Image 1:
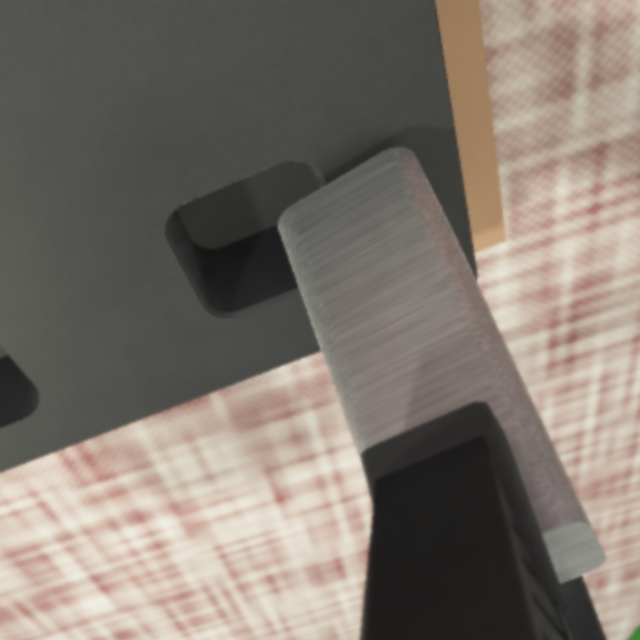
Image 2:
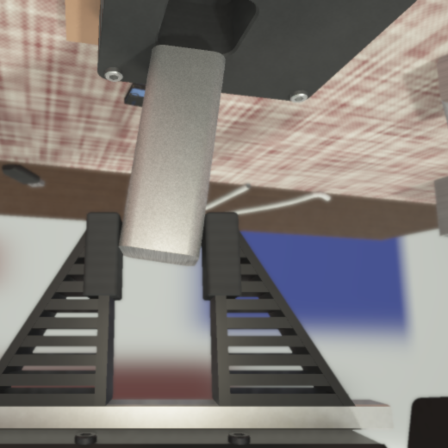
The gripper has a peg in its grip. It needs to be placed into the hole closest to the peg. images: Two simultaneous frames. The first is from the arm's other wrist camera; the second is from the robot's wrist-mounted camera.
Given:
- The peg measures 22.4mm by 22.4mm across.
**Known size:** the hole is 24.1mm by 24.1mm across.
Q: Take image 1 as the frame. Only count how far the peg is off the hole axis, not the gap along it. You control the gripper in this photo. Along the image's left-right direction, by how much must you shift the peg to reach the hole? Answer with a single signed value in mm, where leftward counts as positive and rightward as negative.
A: +16 mm

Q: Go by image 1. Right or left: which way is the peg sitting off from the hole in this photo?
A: right

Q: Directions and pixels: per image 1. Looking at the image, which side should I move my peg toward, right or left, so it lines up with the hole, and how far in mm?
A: Left, 16 mm

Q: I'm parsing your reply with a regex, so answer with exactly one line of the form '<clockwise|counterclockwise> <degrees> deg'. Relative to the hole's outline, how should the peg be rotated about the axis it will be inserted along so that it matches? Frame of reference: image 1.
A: clockwise 12 deg

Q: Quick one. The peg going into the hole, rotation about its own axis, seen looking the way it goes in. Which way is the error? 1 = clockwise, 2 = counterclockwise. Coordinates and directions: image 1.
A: 2

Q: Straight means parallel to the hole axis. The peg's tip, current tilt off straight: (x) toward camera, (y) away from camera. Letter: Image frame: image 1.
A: x

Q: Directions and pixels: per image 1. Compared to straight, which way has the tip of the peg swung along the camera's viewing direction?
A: Toward the camera

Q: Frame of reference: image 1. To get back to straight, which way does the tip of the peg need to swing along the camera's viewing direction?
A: Away from the camera
